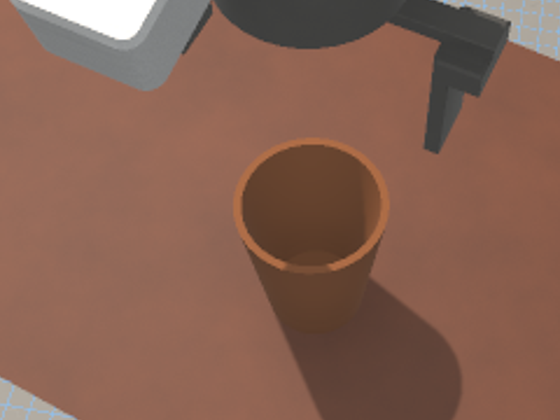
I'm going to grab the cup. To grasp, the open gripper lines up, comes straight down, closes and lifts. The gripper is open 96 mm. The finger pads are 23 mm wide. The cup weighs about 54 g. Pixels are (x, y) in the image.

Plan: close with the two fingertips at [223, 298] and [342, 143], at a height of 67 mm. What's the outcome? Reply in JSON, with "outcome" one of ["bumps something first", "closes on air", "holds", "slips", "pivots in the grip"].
{"outcome": "holds"}
